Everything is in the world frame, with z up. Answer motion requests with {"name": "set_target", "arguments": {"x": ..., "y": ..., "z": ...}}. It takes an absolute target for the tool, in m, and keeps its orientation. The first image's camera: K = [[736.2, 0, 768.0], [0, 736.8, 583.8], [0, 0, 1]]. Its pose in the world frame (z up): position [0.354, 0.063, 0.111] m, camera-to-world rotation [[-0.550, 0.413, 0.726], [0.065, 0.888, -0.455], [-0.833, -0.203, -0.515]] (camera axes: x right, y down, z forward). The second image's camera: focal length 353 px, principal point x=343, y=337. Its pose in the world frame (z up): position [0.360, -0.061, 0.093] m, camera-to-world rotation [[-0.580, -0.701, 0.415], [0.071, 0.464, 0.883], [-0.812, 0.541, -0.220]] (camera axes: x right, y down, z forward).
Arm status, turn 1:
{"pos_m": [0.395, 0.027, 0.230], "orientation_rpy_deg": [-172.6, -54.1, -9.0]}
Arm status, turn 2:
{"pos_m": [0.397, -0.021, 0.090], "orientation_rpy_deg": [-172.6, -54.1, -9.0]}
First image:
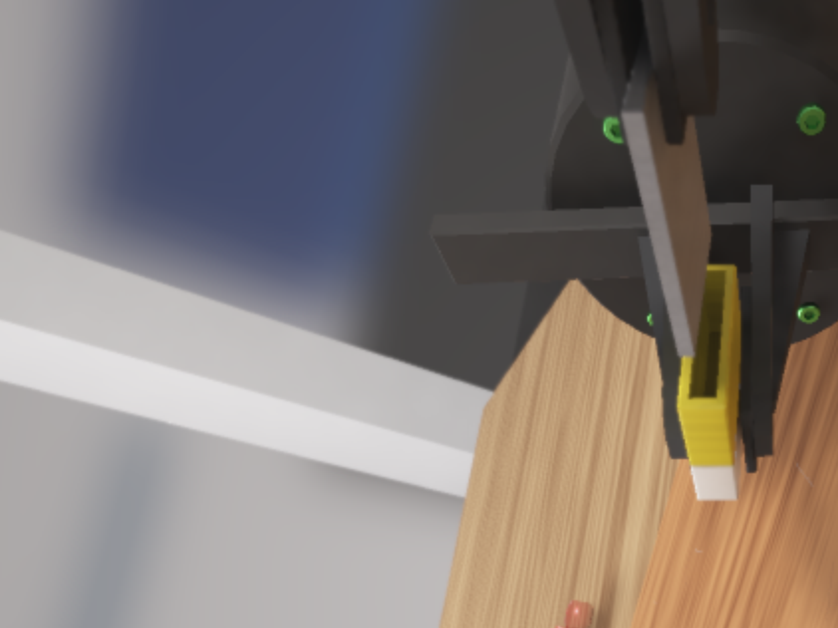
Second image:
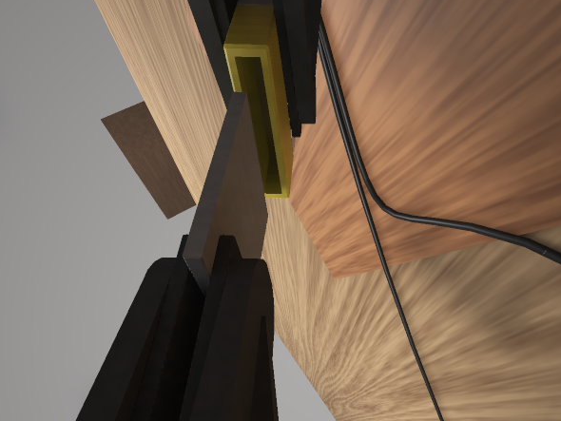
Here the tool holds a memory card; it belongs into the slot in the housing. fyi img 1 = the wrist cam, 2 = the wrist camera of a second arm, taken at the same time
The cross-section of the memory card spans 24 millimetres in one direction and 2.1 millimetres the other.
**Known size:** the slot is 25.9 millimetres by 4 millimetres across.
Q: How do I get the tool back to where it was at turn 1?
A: {"name": "set_target", "arguments": {"x": 0.395, "y": 0.027, "z": 0.230}}
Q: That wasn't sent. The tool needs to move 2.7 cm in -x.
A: {"name": "set_target", "arguments": {"x": 0.370, "y": -0.021, "z": 0.090}}
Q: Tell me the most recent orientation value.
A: [-172.6, -54.1, -9.0]
